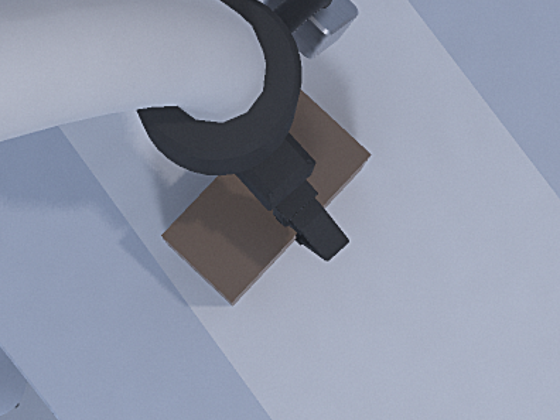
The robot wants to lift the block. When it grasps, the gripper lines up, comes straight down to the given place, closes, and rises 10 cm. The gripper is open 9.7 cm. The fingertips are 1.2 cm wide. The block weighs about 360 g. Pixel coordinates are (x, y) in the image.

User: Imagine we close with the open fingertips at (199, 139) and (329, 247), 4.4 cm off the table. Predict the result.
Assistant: It's held firmly, and lifts cleanly.
